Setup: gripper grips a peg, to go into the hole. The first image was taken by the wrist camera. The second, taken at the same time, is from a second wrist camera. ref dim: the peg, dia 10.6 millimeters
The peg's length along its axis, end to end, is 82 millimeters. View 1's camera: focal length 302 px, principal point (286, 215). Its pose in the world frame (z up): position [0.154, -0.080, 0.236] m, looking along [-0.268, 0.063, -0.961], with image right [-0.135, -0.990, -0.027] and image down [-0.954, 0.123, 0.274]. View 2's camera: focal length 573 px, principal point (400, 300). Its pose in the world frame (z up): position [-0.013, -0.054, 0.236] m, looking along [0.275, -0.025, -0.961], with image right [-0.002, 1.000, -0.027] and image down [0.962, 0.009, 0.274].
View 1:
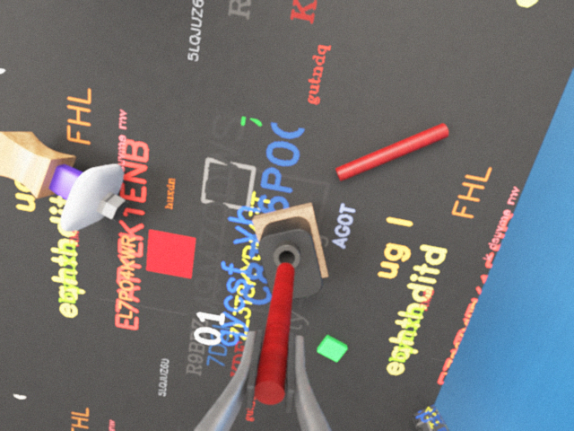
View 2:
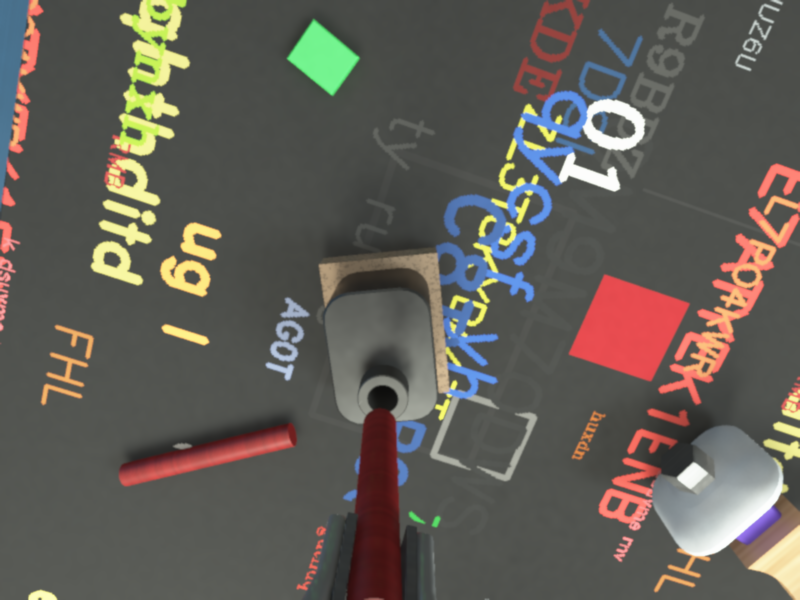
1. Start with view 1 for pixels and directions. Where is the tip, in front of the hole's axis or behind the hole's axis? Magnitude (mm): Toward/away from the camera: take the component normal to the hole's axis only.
behind, 0.1 mm

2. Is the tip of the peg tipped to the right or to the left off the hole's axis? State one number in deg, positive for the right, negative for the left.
2.0

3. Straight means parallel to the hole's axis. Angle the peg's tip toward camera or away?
away

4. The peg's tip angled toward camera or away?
toward

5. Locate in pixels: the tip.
(285, 270)

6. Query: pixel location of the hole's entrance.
(286, 258)

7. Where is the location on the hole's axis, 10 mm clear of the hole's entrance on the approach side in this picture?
(286, 264)

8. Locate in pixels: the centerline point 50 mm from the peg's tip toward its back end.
(277, 328)

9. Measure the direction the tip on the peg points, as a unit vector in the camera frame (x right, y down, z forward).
[0.07, -0.33, 0.94]

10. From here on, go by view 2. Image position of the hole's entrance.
(382, 399)

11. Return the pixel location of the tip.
(379, 424)

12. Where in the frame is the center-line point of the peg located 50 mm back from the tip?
(376, 517)

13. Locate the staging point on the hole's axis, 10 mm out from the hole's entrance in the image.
(381, 412)

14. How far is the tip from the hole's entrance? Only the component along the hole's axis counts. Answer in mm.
18.0 mm

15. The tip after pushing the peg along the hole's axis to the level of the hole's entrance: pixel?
(383, 399)

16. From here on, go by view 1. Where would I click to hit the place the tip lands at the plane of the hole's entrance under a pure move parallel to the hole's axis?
(286, 258)
